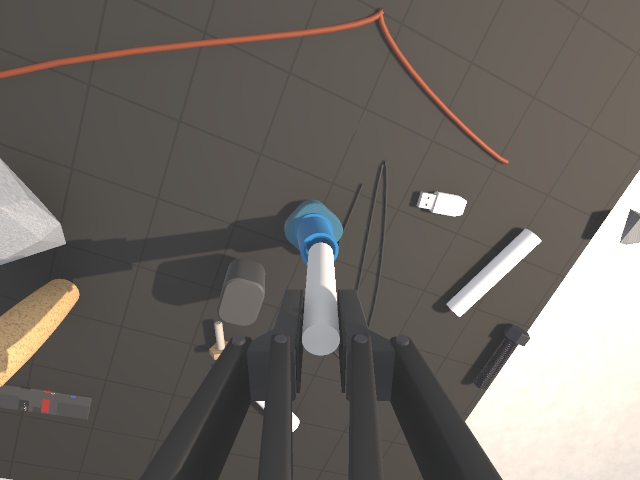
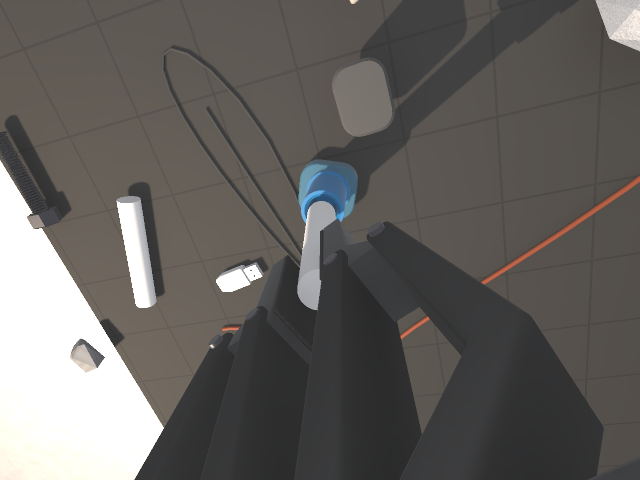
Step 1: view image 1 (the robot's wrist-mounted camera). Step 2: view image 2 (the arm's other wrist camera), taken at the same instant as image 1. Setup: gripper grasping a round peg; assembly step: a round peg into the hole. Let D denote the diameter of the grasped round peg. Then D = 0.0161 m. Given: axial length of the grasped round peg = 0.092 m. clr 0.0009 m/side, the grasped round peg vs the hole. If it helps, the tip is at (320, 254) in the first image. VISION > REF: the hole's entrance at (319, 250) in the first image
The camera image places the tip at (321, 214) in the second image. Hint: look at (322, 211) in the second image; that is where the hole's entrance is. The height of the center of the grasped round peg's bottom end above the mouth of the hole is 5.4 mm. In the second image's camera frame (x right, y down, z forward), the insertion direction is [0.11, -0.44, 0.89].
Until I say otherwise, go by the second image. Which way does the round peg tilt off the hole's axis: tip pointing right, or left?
left
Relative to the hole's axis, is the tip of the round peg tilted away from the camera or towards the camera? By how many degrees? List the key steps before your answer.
Tip at (321, 214)
50 mm back along its center line: (321, 245)
If it were straight, that would be at (310, 253)
The difference has a component of 10.1 px towards the camera
At about 1.97 px/mm, that's 10.1 / 1.97 = 5.1 mm
Its tail end leans asin(5.1 / 50) = 6° that way, so its tip points away from the camera
So: away, 6 degrees
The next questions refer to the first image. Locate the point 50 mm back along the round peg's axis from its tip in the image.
(320, 291)
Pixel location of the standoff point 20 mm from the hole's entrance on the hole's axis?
(323, 263)
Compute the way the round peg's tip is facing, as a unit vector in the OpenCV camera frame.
[0.00, -0.38, 0.93]
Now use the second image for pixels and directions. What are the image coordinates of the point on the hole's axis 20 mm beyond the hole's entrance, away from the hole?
(318, 224)
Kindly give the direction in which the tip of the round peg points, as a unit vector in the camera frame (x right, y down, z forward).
[0.00, -0.37, 0.93]
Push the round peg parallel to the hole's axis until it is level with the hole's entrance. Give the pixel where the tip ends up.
(322, 211)
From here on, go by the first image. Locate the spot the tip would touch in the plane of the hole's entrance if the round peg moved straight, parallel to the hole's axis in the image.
(319, 250)
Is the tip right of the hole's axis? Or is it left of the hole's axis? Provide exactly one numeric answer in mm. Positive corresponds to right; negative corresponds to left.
0.0
